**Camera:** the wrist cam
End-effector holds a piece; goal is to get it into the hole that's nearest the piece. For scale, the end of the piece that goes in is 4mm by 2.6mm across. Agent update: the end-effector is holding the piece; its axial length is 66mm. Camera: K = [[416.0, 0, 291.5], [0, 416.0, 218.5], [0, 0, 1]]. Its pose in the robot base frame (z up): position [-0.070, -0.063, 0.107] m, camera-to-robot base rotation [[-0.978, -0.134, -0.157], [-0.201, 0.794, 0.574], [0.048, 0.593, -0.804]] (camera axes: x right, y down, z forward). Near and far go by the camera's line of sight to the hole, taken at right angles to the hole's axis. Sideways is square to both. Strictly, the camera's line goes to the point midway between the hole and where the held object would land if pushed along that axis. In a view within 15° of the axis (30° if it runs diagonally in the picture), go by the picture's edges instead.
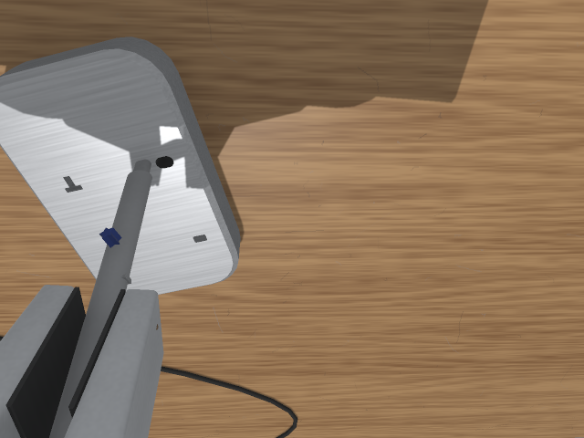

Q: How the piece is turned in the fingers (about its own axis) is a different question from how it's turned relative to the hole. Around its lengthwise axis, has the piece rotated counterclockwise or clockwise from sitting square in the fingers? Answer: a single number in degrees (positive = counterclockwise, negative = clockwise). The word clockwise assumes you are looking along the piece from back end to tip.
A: +20

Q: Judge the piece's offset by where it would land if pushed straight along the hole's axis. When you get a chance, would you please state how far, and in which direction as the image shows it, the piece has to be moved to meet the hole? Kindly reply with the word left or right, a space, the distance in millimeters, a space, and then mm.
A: right 4.4 mm

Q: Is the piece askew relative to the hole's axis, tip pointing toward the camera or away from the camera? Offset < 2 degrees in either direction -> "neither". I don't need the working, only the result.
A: toward

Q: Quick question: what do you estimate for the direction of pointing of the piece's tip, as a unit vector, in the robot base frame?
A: [0.06, -0.17, -0.98]

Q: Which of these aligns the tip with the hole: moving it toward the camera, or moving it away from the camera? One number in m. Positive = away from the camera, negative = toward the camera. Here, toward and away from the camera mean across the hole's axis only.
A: -0.0027

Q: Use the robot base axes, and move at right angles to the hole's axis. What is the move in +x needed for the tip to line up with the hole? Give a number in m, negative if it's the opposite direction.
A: -0.0051

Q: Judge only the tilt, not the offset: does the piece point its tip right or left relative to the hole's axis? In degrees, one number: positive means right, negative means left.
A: -7

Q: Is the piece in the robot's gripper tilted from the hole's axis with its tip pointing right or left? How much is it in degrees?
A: 7 degrees left

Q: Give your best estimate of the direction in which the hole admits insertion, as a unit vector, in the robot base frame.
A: [0.00, 0.00, -1.00]

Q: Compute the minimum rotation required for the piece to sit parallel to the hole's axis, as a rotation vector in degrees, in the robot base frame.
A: [10, 4, 0]
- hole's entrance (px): (164, 162)
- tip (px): (143, 163)
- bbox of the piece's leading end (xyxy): [135, 159, 151, 168]
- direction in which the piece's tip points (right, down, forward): [-0.07, -0.73, 0.68]
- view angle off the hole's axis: 32 degrees
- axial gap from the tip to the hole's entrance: 0.0004 m
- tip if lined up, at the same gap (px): (164, 163)
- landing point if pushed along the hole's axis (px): (143, 163)
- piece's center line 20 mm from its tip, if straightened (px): (121, 209)
